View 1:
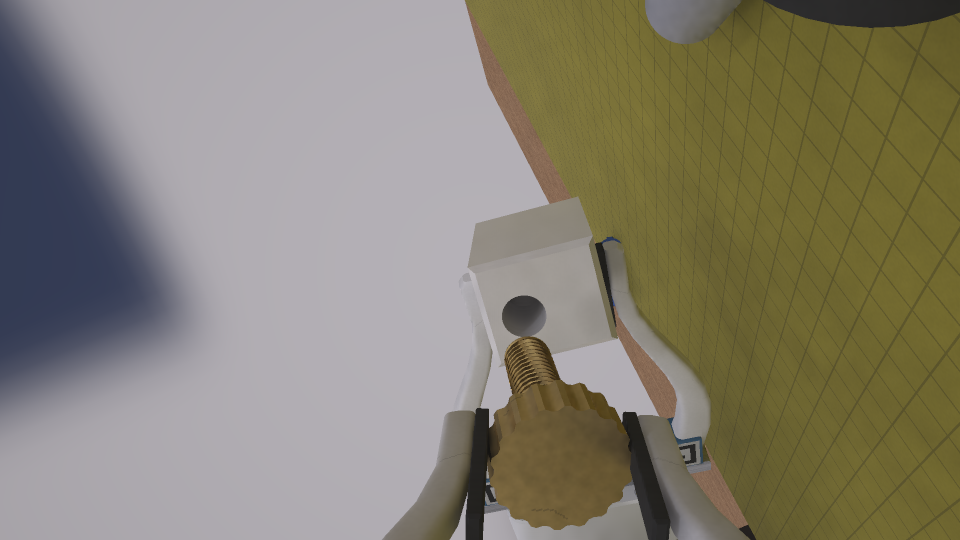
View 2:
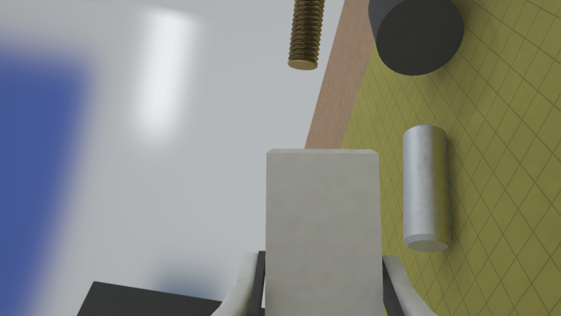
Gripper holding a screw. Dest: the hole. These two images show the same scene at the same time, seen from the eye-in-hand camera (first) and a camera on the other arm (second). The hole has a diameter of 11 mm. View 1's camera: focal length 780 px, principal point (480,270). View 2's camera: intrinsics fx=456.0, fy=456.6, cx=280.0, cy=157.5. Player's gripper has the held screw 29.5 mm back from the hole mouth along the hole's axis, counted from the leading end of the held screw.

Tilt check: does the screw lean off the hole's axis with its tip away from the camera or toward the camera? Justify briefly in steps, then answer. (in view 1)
Tip at (526,356)
30 mm back along its center line: (551,435)
If it were straight, that would be at (529,426)
The difference has a component of 10.7 px away from the camera
At about 5.11 px/mm, that's 10.7 / 5.11 = 2.1 mm
Its rear end leans asin(2.1 / 30) = 4° that way, so its tip points toward the camera
=> Toward
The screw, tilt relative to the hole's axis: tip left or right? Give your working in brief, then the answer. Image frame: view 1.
Tip at (526,356)
30 mm back along its center line: (551,435)
If it were straight, that would be at (529,426)
The difference has a component of 21.8 px right
At about 5.75 px/mm, that's 21.8 / 5.75 = 3.8 mm
Its rear end leans asin(3.8 / 30) = 7° that way, so its tip points left
=> Left
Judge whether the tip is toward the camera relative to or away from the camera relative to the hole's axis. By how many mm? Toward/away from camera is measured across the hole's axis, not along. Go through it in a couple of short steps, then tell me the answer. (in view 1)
View 1: tip at (526,356), hole at (524,316)
View 2: tip at (302,66), hole at (300,155)
Let g be the gap along the axis, d the offset away from view 1's camera, and s the offset to the right in view 1
s ≈ 0.3 mm
In view 1 it looks 8.4 mm out along the axis: 0.36 g + 0.93 d = 8.4
In view 2 it looks 28.7 mm out along the axis: 0.99 g + 0.17 d + 0.03 s = 28.7
Solving: g = 29.4 mm, d = -2.3 mm
=> Toward, 2.3 mm
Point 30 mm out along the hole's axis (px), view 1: (526,367)
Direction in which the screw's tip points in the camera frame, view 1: [-0.09, -0.36, 0.93]
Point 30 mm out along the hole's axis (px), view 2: (300,62)
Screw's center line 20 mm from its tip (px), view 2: (309,6)
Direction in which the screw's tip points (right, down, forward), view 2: [-0.11, 0.99, -0.07]
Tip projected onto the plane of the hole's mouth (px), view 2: (302,156)
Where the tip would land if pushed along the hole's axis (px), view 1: (524,307)
